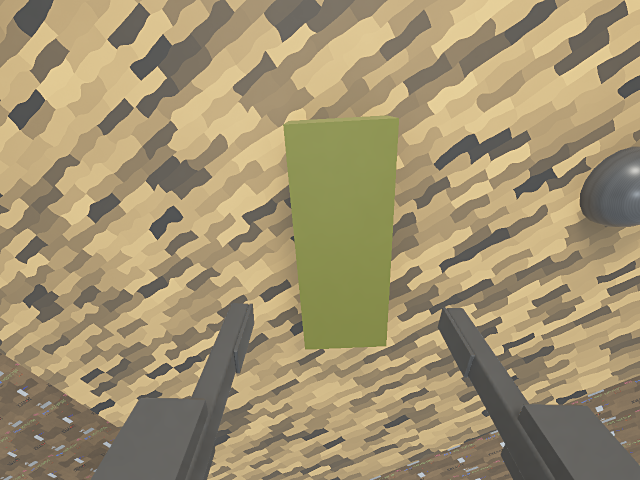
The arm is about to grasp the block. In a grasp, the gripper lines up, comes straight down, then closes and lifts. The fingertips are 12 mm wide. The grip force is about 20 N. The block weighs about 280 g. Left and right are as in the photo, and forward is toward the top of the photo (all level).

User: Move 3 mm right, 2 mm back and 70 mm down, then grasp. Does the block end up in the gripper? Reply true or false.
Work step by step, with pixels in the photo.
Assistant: Open fingertips: (279, 247) and (406, 250)
Their height above the table: 22 mm
Way in: clear.
The fingers overlap it by 10 mm from their tips.
Width at the pads: 61 mm
Once gripped, the pads press on it about 5° from head-on.
Weight: about 280 g
Center of mass: (341, 243), 1 mm horizontally from the middle of where it's gripped
The pads can hold that.
Answer: true
